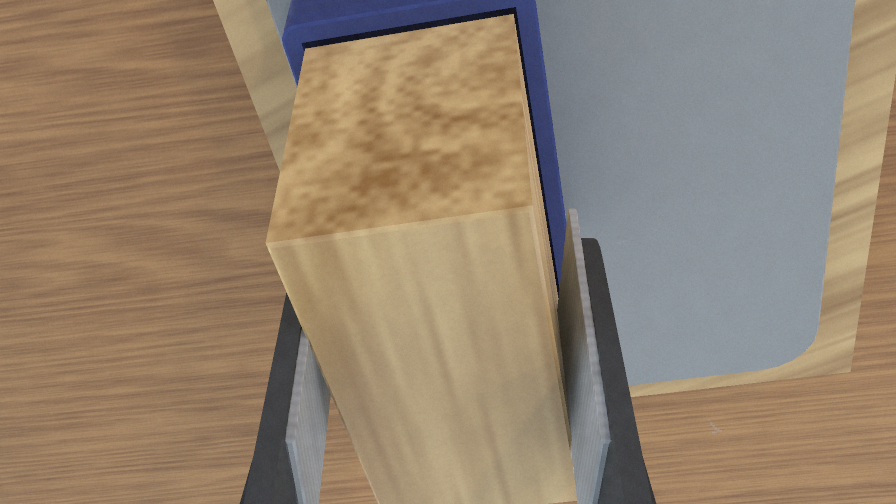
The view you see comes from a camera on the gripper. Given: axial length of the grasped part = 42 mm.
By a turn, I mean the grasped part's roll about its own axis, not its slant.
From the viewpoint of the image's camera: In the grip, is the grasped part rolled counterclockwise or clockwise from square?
counterclockwise
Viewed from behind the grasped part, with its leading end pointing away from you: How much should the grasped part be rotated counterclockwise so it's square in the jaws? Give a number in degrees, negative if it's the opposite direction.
-11
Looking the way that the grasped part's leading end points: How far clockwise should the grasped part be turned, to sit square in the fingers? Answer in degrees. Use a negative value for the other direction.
11
